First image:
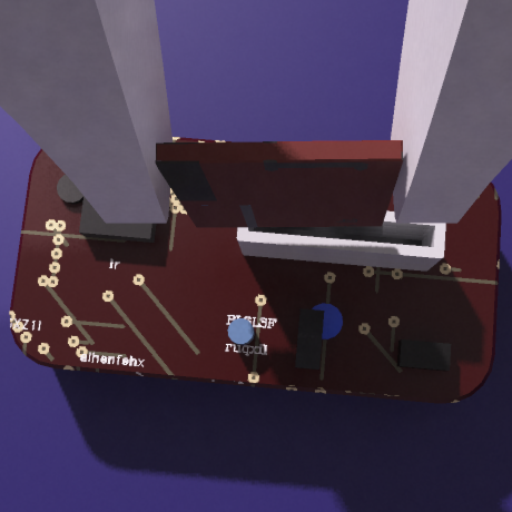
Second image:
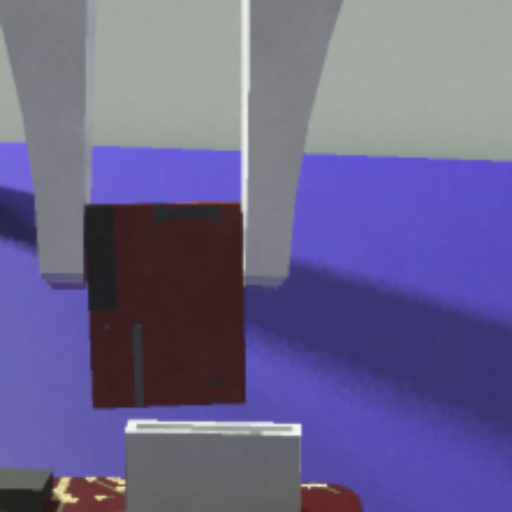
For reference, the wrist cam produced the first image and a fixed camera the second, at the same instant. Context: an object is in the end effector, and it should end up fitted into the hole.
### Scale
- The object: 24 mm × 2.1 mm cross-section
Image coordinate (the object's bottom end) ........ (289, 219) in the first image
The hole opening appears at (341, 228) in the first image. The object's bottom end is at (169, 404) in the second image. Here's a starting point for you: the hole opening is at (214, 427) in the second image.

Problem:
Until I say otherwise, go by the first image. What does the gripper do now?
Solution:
Twist the object 5° clockwise, as seen from its top. Shift the object 7.0 mm to the right and 0.6 mm toward the bottom of the picture. Then push it straight in.
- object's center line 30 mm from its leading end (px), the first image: (279, 156)
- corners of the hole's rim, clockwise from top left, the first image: (250, 209), (435, 225), (433, 247), (247, 231)
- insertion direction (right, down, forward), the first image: [0.01, 0.18, 0.98]
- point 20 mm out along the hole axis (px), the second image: (215, 304)
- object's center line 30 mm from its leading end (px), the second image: (164, 216)
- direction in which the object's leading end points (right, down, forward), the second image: [0.01, 0.99, 0.17]
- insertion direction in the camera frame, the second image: [-0.02, 0.98, 0.20]
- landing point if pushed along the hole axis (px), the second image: (169, 427)
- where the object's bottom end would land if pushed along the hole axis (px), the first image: (289, 224)
